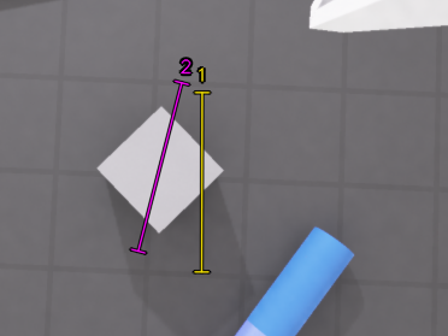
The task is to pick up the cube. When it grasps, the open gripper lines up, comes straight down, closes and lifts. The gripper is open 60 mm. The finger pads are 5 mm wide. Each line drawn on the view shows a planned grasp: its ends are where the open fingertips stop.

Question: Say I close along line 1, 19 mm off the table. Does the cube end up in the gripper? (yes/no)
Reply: no
